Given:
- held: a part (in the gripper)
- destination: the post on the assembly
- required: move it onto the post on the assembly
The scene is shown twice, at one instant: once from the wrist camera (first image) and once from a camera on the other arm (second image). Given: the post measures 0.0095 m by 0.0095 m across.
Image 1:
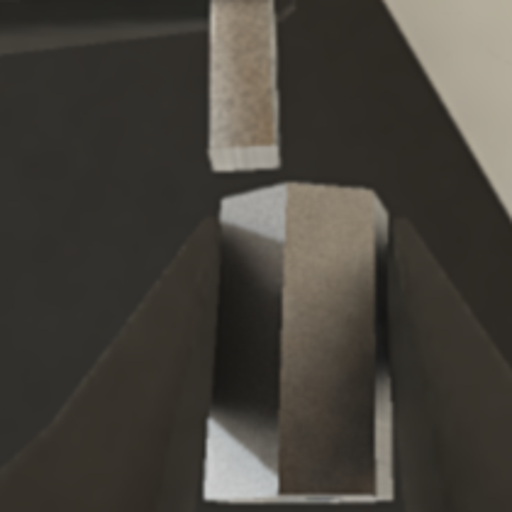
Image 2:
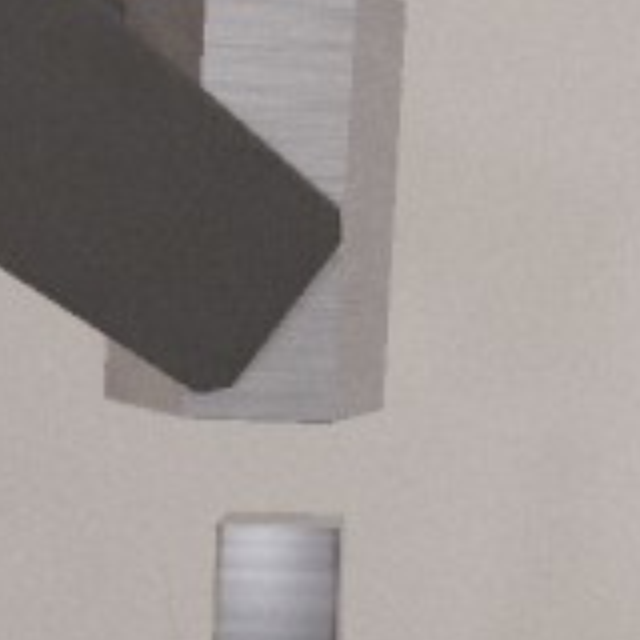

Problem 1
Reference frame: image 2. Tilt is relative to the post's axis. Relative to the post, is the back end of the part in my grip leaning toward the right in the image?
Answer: Yes

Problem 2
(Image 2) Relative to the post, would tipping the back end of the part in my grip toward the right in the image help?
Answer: No

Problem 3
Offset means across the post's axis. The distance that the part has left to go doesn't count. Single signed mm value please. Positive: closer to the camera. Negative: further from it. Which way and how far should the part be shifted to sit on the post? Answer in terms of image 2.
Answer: 8.8

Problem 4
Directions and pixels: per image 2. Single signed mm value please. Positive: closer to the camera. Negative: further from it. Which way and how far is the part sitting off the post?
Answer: -8.8

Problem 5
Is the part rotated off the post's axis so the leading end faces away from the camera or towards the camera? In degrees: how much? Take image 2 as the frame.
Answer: Away, 4°

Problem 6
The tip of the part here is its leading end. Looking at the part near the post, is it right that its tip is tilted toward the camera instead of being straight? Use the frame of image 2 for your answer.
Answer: No

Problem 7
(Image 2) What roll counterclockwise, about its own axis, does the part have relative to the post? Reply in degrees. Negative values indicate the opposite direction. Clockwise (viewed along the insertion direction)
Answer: 12

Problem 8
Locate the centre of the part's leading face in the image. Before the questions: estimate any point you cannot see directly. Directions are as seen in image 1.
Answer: (306, 204)

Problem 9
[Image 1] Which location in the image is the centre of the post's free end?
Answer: (244, 158)

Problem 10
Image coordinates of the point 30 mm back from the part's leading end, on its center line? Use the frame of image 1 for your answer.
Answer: (301, 455)

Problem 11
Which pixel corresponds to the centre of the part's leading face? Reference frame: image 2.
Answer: (244, 405)

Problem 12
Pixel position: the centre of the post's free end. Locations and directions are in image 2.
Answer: (282, 519)

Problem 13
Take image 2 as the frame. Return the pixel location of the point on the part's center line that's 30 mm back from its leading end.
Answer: (265, 45)

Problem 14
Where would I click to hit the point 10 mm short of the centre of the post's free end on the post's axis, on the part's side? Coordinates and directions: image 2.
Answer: (285, 390)

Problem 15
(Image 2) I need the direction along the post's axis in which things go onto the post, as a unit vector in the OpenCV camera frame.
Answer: [-0.02, 1.00, -0.08]

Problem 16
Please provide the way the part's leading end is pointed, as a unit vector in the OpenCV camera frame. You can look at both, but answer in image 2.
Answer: [-0.06, 1.00, -0.01]

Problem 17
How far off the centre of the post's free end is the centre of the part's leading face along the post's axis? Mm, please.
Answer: 8.3 mm

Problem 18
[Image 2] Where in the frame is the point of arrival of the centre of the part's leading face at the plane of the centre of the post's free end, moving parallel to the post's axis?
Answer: (241, 505)

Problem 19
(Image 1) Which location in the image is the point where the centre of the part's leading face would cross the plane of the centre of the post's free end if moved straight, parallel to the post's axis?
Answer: (304, 145)
